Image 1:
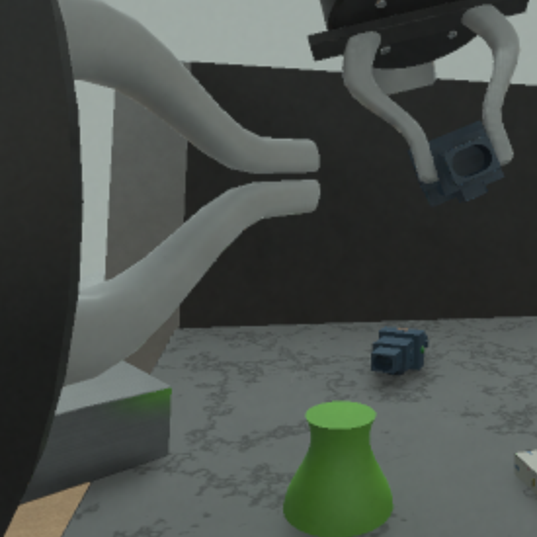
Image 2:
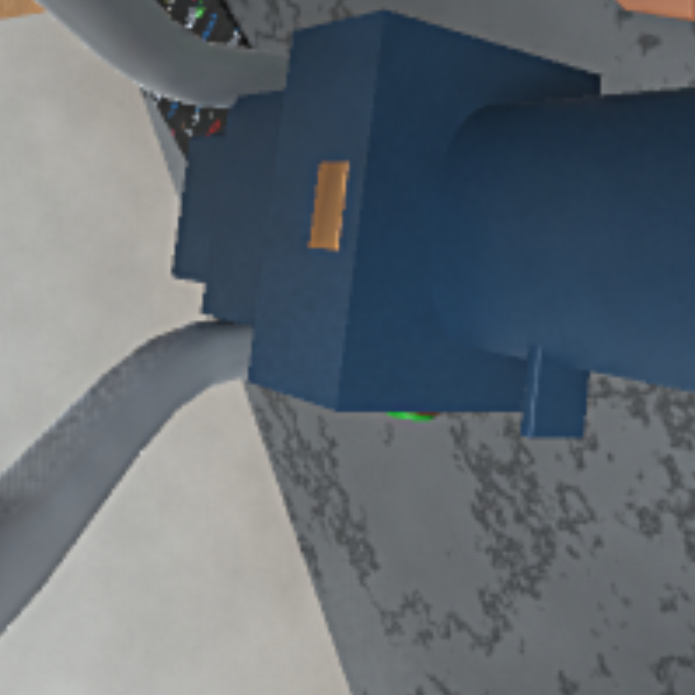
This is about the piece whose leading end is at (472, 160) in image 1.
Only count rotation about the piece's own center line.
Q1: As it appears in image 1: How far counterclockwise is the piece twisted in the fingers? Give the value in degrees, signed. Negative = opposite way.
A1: 8.5

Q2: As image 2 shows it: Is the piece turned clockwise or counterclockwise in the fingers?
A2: clockwise

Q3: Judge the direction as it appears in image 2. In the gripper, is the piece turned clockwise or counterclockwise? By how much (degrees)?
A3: 8.5° clockwise

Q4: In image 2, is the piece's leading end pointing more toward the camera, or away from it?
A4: away

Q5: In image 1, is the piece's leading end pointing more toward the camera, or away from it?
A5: toward

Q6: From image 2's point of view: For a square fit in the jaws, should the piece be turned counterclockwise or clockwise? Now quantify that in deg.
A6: 8.5° counterclockwise
